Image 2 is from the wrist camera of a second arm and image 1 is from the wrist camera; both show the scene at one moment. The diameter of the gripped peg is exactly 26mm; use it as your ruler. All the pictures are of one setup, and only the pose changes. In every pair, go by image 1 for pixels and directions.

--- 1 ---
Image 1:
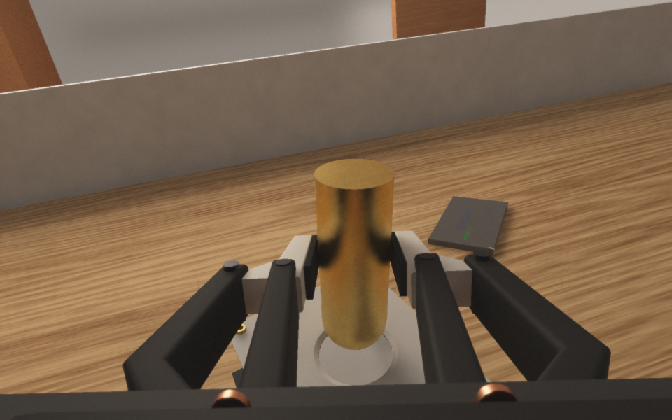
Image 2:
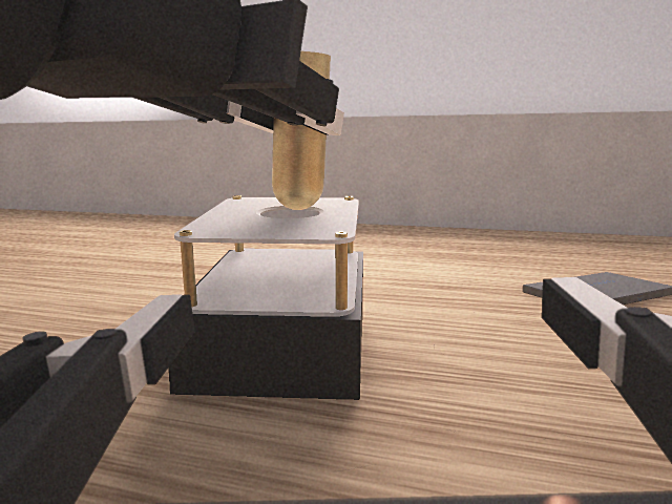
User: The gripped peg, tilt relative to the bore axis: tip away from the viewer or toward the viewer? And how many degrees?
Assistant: Toward, 3.0°
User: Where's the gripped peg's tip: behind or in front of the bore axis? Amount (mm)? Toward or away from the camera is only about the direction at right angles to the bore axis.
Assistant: Behind, 5.6 mm
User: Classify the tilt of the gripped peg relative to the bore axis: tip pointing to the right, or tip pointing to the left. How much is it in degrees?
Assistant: Left, 2.3°
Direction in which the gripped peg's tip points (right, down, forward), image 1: [0.03, 0.89, 0.46]

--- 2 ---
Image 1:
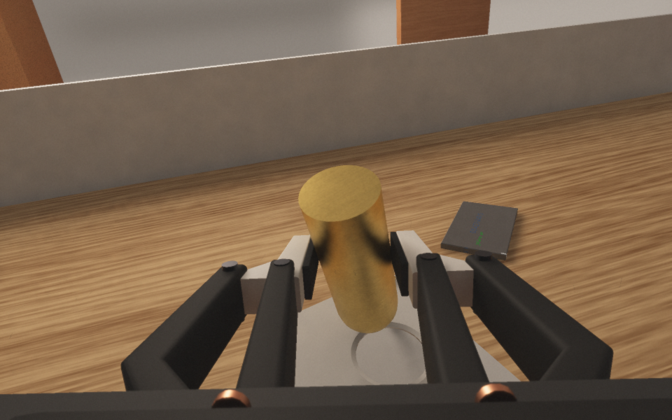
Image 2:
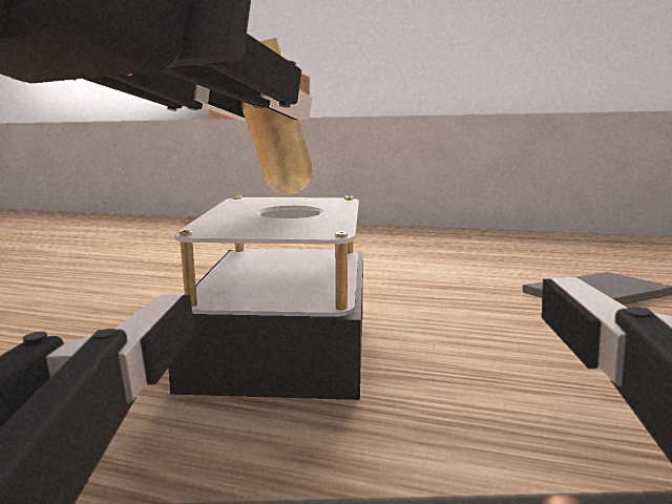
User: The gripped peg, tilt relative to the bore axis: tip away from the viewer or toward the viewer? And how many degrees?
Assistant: Away, 13.7°
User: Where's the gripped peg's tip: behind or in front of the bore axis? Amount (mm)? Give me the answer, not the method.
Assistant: Behind, 12.3 mm
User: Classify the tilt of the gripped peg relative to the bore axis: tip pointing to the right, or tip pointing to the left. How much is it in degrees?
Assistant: Right, 7.3°
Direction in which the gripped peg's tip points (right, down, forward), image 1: [0.20, 0.71, 0.67]

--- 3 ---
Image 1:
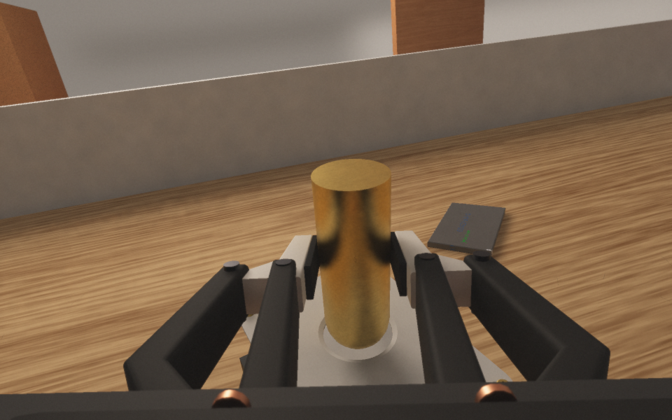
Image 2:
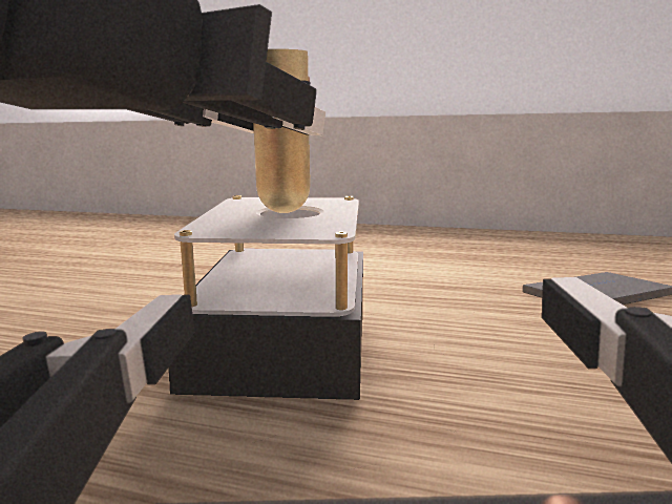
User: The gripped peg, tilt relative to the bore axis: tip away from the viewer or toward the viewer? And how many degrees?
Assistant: Away, 0.5°
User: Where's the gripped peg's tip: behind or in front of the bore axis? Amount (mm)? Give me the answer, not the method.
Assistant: In front, 4.7 mm
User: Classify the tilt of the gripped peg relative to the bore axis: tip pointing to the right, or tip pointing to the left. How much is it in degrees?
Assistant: Left, 0.2°
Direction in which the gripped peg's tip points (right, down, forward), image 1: [0.06, 0.88, 0.47]

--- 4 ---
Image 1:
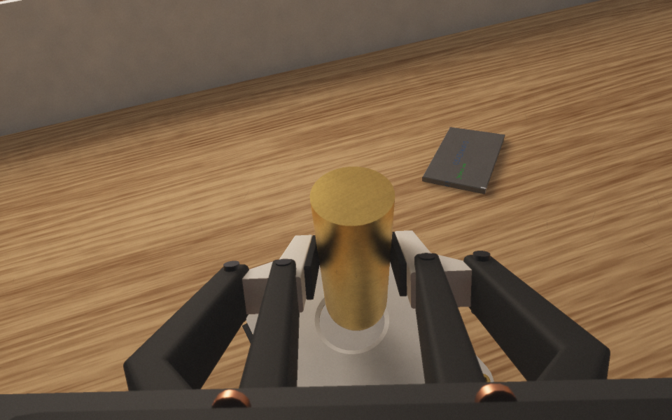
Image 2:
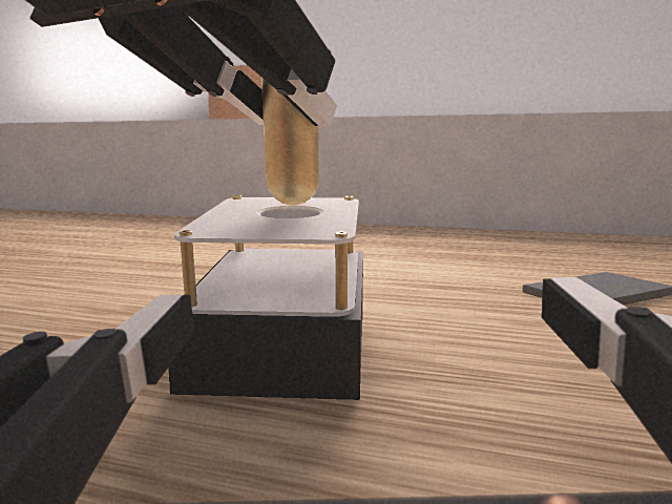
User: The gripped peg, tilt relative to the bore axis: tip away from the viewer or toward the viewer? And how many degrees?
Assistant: Away, 0.9°
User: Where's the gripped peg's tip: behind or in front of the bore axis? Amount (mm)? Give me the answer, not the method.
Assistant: In front, 0.2 mm
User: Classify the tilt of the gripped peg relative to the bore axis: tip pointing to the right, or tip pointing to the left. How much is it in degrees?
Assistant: Left, 0.4°
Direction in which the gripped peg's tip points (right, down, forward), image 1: [0.06, 0.69, 0.72]

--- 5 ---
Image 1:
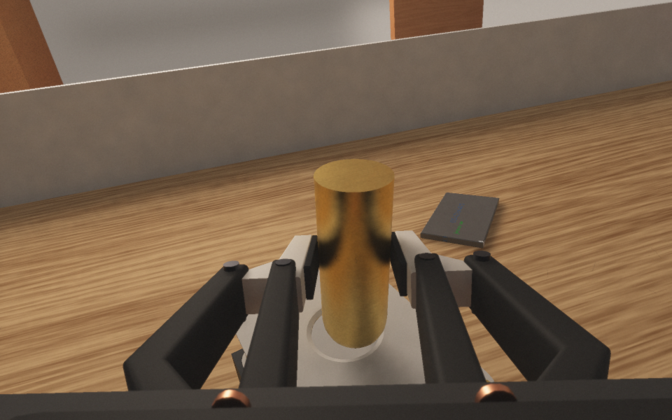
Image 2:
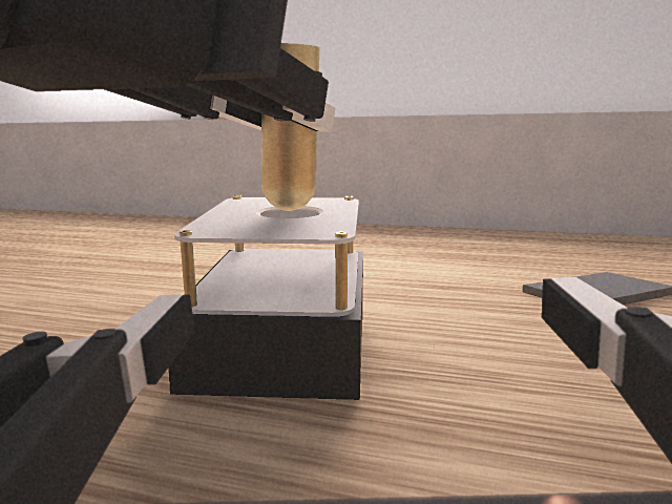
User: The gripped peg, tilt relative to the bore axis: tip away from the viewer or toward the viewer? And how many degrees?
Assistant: Toward, 1.2°
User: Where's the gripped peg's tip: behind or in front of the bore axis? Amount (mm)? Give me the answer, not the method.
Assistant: In front, 6.4 mm
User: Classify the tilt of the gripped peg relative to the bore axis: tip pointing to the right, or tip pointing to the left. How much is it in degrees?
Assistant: Left, 2.0°
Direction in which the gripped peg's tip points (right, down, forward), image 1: [0.03, 0.87, 0.49]
